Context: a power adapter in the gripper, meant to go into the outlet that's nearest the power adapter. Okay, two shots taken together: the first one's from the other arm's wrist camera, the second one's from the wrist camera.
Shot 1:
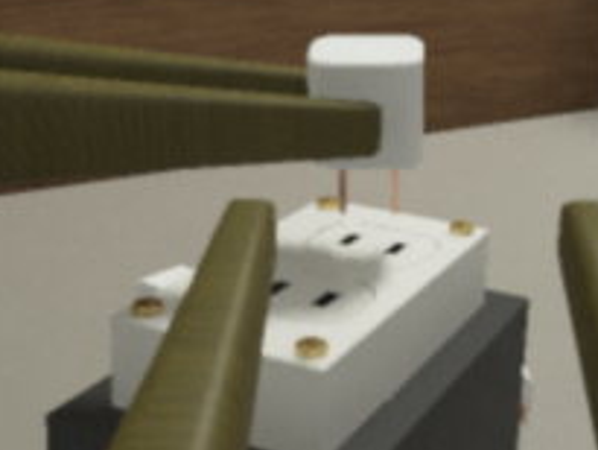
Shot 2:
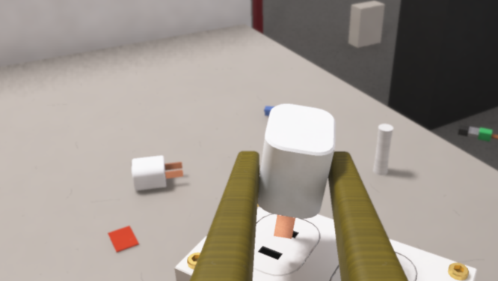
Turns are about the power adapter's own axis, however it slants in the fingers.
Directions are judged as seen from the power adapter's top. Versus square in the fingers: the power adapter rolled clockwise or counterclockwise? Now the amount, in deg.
5 degrees clockwise
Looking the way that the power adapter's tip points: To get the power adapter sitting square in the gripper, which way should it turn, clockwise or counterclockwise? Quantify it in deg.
5 degrees counterclockwise
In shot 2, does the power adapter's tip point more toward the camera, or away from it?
away
